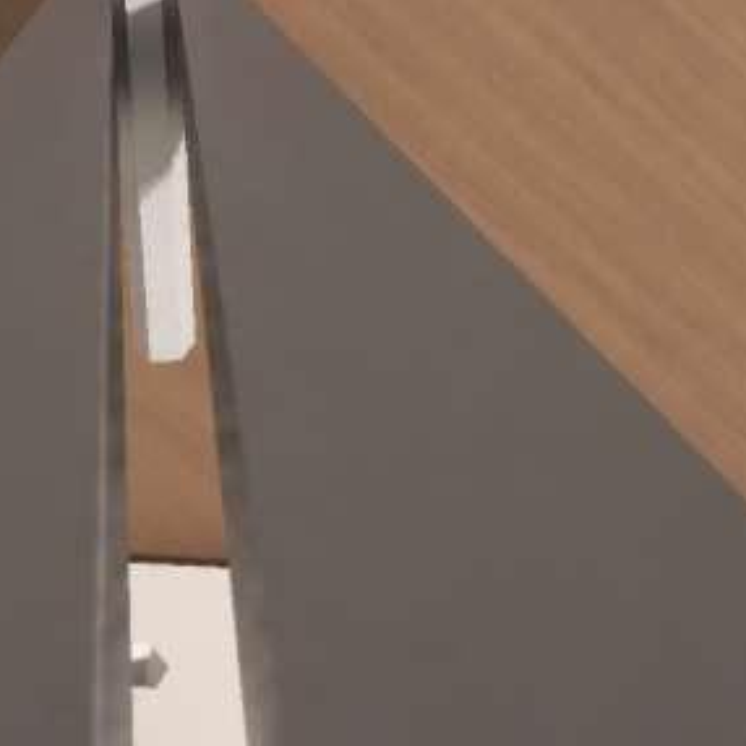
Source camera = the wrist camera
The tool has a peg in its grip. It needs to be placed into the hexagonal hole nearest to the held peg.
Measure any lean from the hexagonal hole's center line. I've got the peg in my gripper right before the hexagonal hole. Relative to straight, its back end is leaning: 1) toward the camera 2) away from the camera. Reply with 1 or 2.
1
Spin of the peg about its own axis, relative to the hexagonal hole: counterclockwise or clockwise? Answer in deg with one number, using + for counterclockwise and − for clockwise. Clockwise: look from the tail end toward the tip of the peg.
-2.9
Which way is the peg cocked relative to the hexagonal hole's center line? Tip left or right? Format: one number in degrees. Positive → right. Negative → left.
9.5
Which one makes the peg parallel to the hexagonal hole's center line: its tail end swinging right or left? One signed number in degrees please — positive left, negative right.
-9.5
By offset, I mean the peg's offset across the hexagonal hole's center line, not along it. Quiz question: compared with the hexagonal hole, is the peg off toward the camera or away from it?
Away from it
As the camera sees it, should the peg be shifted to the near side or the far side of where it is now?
the near side
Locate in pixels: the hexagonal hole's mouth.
(138, 665)
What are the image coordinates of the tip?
(164, 342)
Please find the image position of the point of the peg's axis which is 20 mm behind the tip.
(155, 201)
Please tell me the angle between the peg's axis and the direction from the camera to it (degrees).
49.0
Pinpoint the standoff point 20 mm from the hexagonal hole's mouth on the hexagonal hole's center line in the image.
(159, 533)
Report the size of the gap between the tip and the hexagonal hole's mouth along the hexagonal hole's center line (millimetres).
44.3
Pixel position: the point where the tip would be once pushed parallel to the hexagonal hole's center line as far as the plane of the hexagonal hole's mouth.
(117, 646)
